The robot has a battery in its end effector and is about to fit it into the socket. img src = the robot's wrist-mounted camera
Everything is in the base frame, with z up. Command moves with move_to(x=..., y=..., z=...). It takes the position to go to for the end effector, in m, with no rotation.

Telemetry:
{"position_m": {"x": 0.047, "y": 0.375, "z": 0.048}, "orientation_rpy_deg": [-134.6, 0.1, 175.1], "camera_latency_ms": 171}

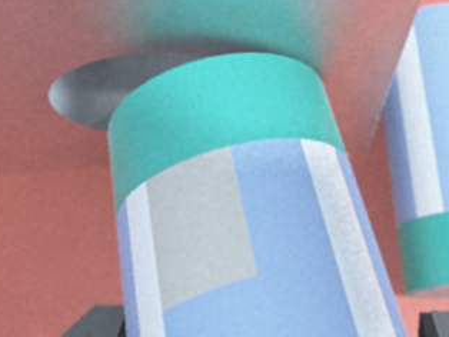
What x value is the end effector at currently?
0.047
